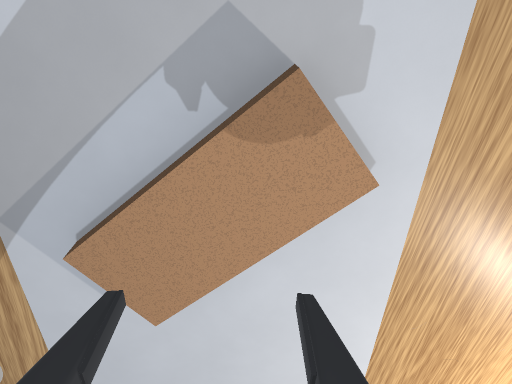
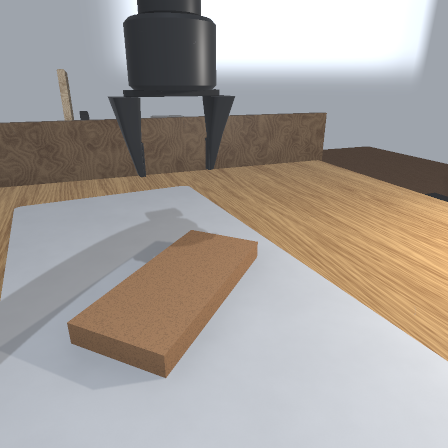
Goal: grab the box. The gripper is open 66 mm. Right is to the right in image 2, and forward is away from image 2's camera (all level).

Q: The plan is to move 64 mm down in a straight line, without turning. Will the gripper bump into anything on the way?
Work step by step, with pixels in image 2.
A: Path of the gripper's tip: (177, 172) to (180, 230)
Height above the table: 121 mm to 57 mm
Nothing is in the way.
Answer: No
